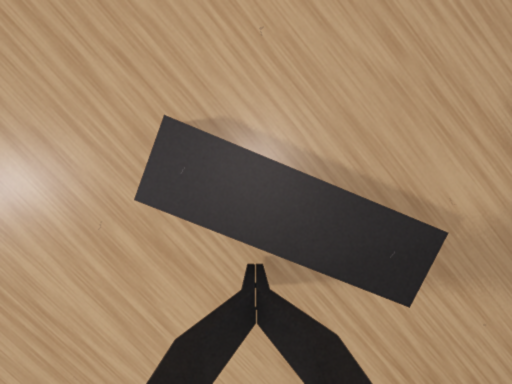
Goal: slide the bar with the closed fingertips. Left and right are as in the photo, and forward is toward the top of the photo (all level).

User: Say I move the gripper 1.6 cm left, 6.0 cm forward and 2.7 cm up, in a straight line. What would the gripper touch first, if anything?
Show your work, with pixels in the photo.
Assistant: Path of the gripper's tip: (255, 278) to (215, 164)
Height above the table: 0.9 cm to 3.6 cm
After 1.6 cm, a finger hits the bar at (255, 246).
Answer: The bar
